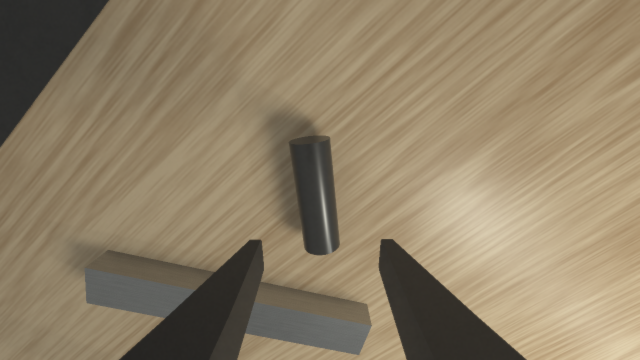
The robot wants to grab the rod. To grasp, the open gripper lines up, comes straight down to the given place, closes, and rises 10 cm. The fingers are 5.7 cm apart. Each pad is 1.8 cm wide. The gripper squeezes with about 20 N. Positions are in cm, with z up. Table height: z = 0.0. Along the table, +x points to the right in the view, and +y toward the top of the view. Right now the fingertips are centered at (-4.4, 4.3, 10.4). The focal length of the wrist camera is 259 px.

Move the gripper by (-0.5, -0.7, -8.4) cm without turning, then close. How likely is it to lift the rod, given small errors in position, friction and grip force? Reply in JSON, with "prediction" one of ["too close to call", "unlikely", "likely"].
{"prediction": "too close to call"}

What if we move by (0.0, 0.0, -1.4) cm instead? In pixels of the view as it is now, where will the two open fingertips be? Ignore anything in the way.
(268, 238) and (374, 238)

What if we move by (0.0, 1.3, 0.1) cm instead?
(260, 232) and (382, 232)
